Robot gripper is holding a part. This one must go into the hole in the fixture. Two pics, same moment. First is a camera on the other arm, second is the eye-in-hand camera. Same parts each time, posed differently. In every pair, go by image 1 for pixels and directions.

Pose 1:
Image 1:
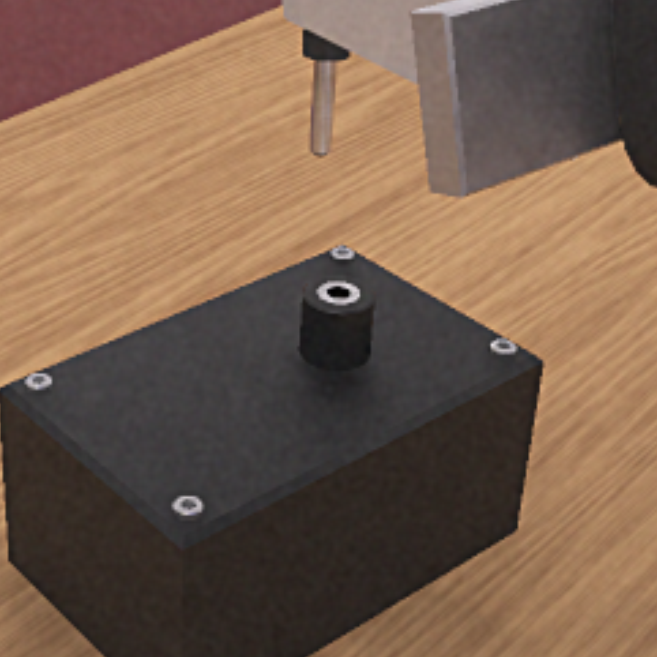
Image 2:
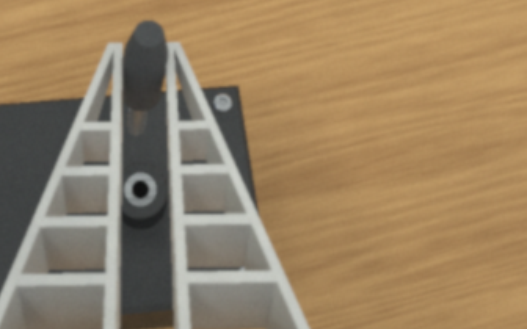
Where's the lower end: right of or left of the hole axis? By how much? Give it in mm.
5 mm left

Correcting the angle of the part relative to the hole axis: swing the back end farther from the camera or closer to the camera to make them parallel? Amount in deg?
6 degrees closer

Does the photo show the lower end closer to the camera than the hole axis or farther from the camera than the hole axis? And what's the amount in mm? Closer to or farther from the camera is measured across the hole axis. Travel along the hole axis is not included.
5 mm farther

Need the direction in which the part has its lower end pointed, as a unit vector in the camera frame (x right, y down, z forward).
[-0.02, 0.91, 0.42]

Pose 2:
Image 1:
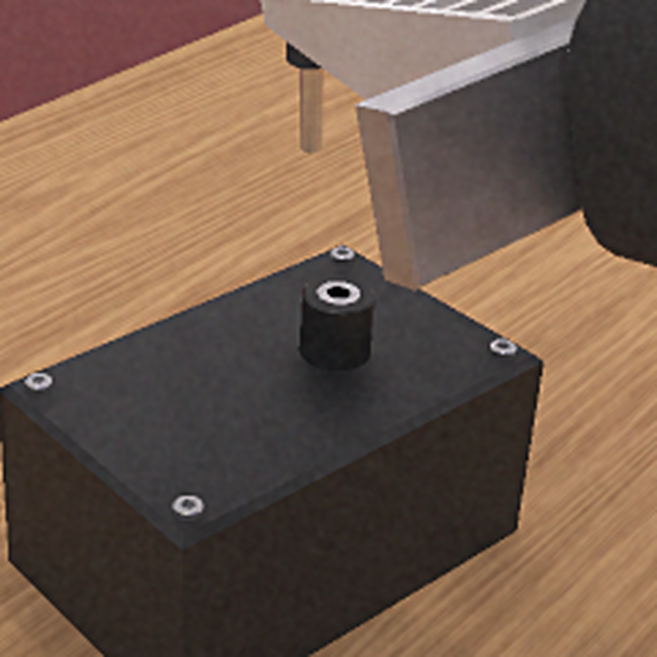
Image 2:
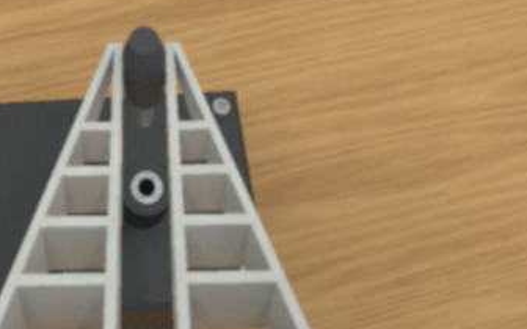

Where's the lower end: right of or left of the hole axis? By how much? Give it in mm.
7 mm left

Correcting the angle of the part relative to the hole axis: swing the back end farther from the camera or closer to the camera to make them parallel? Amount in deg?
5 degrees farther

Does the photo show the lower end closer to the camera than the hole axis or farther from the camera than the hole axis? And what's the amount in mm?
3 mm farther

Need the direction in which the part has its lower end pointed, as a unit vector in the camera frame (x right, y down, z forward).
[0.06, 0.81, 0.59]

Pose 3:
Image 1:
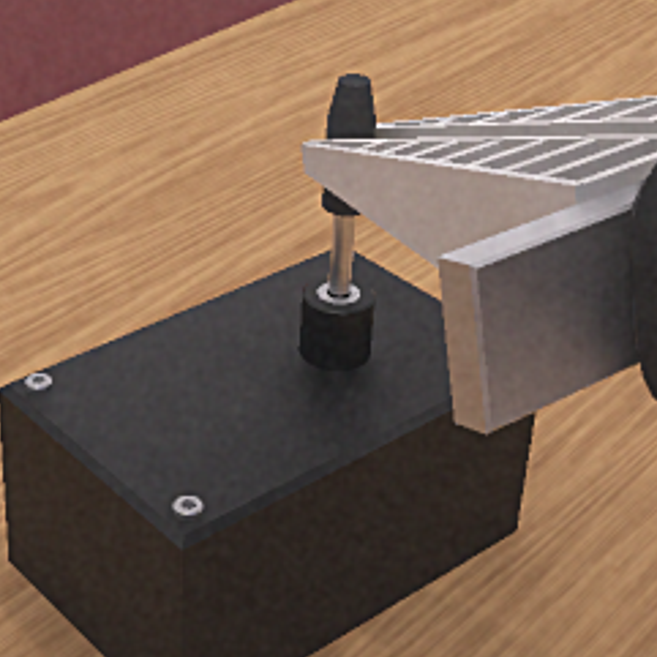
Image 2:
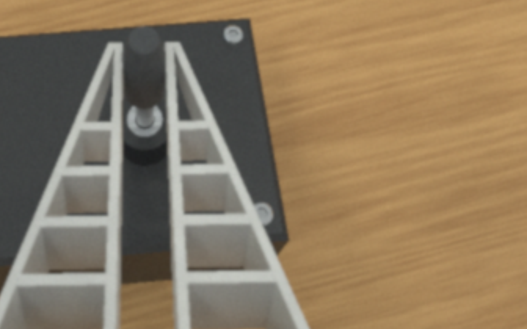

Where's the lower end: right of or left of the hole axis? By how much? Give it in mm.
0 mm

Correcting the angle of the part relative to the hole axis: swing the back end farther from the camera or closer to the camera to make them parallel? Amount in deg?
0 degrees

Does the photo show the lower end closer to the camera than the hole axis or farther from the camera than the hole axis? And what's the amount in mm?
0 mm

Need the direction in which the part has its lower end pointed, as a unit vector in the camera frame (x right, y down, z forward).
[0.00, 0.86, 0.52]

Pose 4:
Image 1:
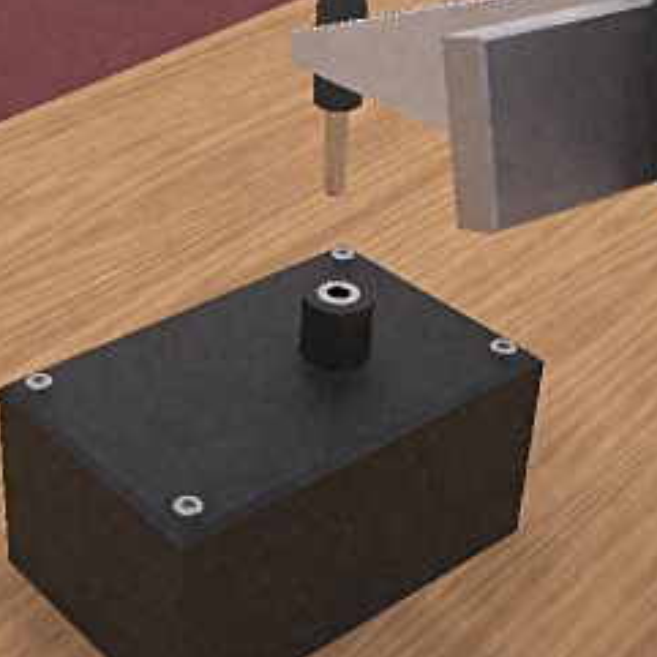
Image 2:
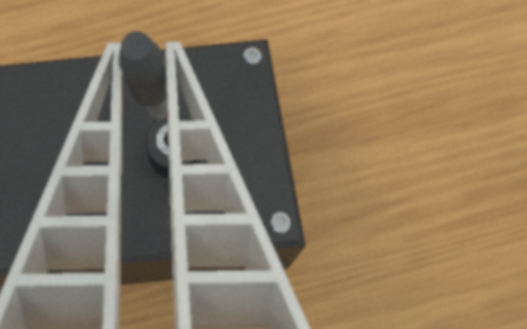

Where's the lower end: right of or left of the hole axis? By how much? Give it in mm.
2 mm left

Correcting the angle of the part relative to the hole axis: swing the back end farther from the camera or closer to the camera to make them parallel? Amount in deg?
4 degrees farther

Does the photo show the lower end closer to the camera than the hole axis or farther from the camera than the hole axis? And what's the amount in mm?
1 mm closer

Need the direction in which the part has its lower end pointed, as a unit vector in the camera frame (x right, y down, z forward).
[0.03, 0.82, 0.57]
